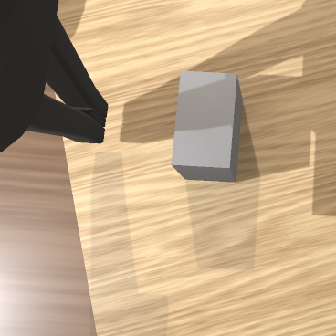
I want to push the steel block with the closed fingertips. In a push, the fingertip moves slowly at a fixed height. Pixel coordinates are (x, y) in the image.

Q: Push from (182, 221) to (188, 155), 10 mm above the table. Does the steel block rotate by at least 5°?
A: Yes

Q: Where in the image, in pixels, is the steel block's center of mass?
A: (209, 129)

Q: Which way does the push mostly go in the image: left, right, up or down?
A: up
